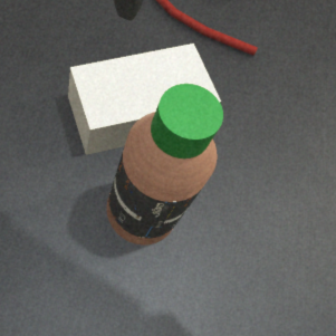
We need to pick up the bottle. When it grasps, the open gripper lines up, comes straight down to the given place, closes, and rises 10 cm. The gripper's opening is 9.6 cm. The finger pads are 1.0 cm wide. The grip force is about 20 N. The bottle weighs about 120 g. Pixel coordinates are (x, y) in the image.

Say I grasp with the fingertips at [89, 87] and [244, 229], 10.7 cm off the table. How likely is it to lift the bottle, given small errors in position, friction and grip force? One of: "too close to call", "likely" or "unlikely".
too close to call
